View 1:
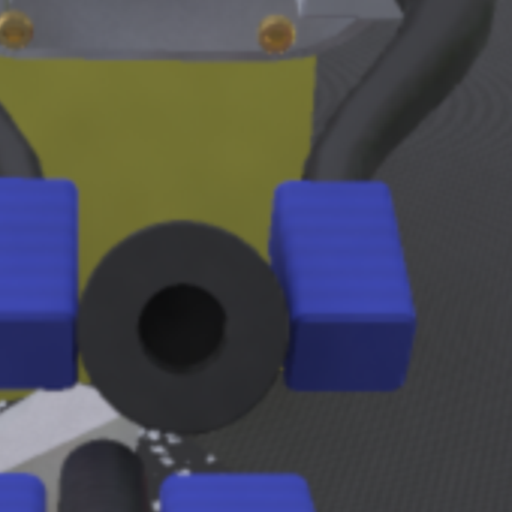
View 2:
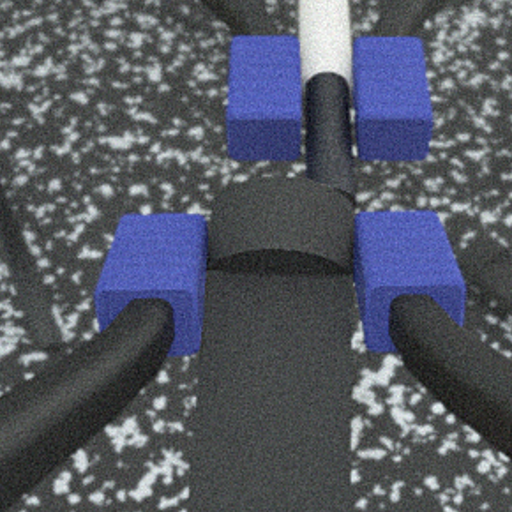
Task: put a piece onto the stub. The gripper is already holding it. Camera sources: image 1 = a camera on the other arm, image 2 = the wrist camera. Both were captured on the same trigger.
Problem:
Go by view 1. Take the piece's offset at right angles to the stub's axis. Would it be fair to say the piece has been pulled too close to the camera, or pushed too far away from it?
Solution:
pulled

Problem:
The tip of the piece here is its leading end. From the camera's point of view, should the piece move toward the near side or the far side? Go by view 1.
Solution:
Toward the far side.

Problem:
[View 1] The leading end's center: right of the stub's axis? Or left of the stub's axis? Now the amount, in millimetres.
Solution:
7 mm right

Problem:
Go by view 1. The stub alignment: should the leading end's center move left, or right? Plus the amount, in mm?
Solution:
7 mm left

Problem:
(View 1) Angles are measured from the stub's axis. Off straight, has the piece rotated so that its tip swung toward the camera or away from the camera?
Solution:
Toward the camera

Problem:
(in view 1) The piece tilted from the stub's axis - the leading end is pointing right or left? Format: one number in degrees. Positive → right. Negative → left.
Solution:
-1

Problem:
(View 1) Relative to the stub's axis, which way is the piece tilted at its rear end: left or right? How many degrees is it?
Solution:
1 deg right

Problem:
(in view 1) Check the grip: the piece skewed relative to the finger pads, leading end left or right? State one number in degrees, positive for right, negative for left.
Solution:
-3
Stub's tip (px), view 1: [103, 479]
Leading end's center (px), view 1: [183, 329]
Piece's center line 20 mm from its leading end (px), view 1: [180, 314]
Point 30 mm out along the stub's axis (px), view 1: [103, 352]
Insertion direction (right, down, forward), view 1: [0.05, 0.46, -0.89]
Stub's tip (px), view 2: [331, 206]
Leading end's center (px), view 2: [283, 211]
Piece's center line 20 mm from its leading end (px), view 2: [276, 364]
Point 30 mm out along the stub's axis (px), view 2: [338, 390]
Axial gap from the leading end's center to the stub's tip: 10 mm
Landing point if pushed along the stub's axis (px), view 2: [283, 157]
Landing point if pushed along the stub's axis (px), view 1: [188, 370]

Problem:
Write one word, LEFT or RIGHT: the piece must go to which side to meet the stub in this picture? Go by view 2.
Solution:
RIGHT

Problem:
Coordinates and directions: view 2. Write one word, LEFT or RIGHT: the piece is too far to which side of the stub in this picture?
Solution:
LEFT
